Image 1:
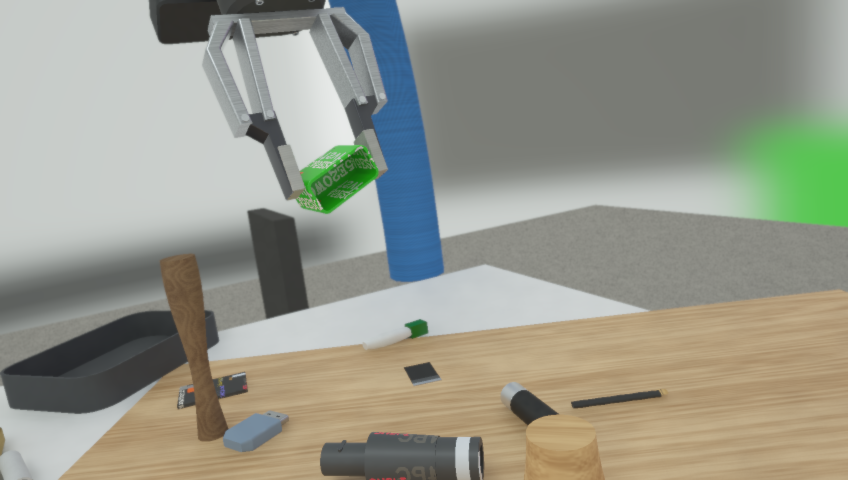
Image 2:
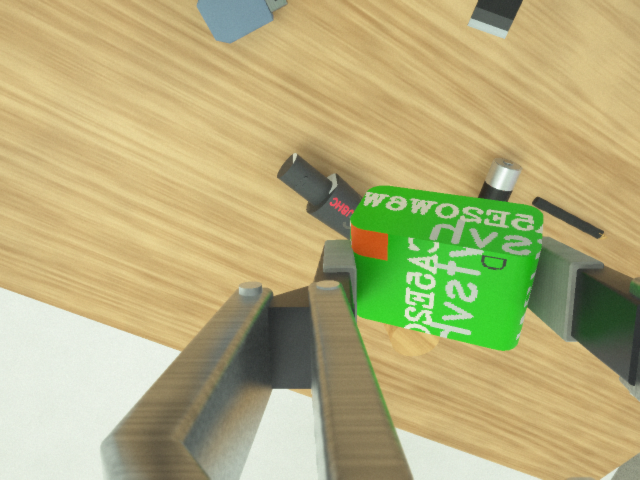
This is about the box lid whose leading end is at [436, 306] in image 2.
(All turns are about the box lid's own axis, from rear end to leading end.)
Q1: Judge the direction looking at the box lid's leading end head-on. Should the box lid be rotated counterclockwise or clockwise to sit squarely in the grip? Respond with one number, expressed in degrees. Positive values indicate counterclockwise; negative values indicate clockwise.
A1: -22
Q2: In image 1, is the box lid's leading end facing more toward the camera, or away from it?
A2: toward
